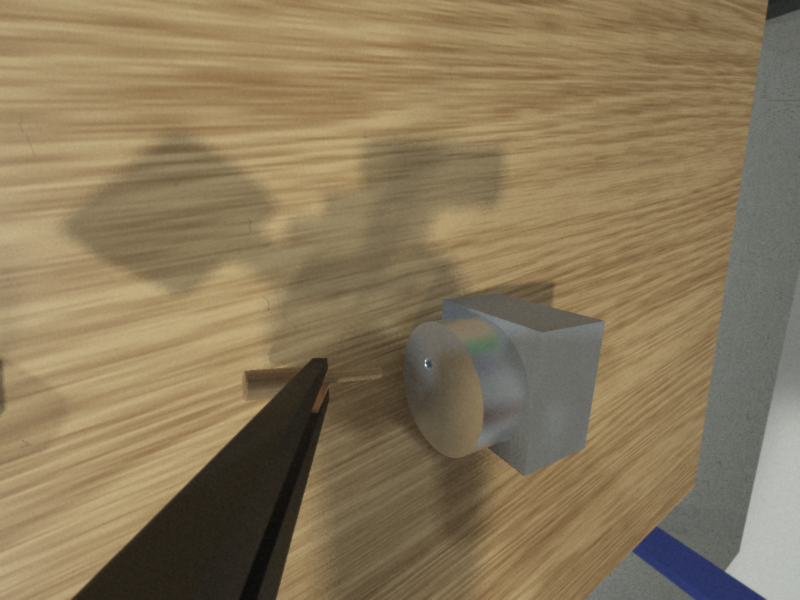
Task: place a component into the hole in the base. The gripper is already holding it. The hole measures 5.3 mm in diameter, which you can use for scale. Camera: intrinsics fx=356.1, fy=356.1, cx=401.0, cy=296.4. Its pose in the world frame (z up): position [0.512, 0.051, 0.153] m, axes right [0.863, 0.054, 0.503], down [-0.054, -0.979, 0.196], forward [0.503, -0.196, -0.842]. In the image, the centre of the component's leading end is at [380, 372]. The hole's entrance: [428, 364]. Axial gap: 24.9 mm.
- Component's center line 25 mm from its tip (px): [329, 377]
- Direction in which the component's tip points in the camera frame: [0.84, 0.03, 0.54]
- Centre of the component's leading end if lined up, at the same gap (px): [383, 373]
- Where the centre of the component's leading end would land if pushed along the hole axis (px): [425, 363]
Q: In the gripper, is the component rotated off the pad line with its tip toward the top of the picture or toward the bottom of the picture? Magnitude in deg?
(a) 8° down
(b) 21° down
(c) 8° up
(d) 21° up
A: a
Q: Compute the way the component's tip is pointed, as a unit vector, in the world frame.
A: [1.00, -0.09, -0.02]
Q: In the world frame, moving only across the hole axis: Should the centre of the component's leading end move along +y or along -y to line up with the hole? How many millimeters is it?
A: 1 mm +y
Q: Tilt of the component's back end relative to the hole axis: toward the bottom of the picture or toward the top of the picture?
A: Up
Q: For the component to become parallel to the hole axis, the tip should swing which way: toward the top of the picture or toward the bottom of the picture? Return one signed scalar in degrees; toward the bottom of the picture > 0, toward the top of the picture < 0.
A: -5
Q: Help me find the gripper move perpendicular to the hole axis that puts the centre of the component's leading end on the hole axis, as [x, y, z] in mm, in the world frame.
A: [0.0, 0.6, 2.2]
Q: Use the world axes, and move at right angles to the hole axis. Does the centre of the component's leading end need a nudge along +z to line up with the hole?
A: Yes
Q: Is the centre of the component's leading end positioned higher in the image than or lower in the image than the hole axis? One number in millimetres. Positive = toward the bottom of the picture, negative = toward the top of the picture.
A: 0
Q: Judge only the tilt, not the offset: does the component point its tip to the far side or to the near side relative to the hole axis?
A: Far side
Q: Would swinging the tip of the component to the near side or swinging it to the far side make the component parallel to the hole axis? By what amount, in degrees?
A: 4° to the near side
